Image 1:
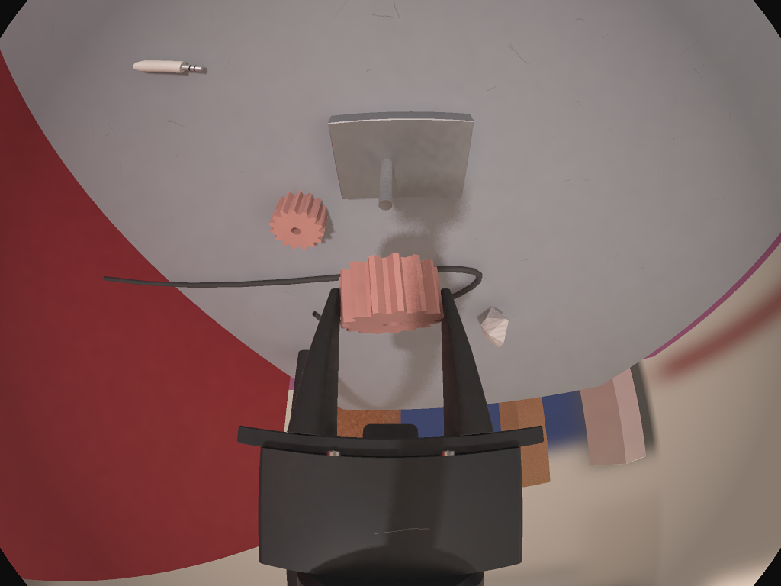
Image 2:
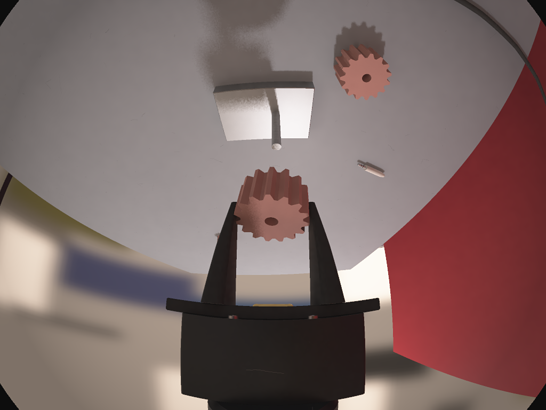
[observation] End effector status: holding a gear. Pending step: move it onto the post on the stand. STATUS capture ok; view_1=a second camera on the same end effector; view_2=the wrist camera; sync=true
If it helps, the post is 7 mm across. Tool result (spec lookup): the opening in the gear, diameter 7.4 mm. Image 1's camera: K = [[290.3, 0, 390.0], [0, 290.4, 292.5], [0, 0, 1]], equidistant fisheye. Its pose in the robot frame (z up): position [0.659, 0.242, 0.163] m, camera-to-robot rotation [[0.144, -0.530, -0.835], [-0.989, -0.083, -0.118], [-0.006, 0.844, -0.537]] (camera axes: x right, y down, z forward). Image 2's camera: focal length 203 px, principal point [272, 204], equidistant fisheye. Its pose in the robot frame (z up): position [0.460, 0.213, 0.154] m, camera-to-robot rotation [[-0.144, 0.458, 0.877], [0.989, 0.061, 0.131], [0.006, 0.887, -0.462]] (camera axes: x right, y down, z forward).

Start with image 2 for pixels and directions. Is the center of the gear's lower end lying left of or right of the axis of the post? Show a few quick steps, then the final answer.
Leading end at [274, 193], post at [276, 146]
Gap along the axis ≈ 41.1 mm
Pushed straight on, it lands at [273, 144]
Its miss has a component of 2.5 px left
Scale that way ≈ 1.39 px/mm
Offset = 2.5 / 1.39 = 1.8 mm
Final answer: left
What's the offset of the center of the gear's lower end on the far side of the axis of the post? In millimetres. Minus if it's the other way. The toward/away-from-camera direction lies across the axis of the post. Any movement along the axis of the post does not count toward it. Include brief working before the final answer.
Image 2: leading end at [274, 193], post at [276, 146]
Image 1: leading end at [388, 274], post at [385, 205]
Let g be the gap along the axis, d the offset away from image 2's camera, and s the offset to the right in image 2
s ≈ -1.8 mm
In image 2 it looks 27.8 mm out along the axis: 0.72 g + 0.69 d + 0.01 s = 27.8
In image 1 it looks 28.5 mm out along the axis: 0.65 g - 0.76 d + 0.04 s = 28.5
Solving: g = 41.0 mm, d = -2.5 mm
Final answer: -2.5
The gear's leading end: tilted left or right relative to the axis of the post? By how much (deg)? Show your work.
Leading end at [274, 193]
20 mm back along its center line: [271, 220]
If it were straight, that would be at [274, 224]
The difference has a component of 3.1 px left
At about 1.84 px/mm, that's 3.1 / 1.84 = 1.7 mm
Its back end leans asin(1.7 / 20) = 5° that way, so its leading end points right
Final answer: 5° right
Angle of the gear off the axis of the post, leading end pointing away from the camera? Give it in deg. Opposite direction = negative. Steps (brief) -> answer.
If it were straight, the gear would be seen about 59° from end-on
It's seen about 45° from end-on
Its back end leans 59 - 45 = 14° towards the camera, so its leading end points away from the camera
Final answer: 14
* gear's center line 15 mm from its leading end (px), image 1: [391, 309]
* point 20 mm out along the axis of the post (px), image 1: [384, 233]
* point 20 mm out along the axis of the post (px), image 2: [276, 168]
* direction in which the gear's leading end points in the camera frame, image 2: [0.08, -0.74, 0.66]
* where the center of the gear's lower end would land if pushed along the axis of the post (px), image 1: [389, 209]
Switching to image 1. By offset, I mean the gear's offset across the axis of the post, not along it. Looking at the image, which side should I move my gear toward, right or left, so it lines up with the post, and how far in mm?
Left, 1.9 mm
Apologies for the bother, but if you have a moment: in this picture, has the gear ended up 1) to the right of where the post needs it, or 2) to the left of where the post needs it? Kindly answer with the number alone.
1
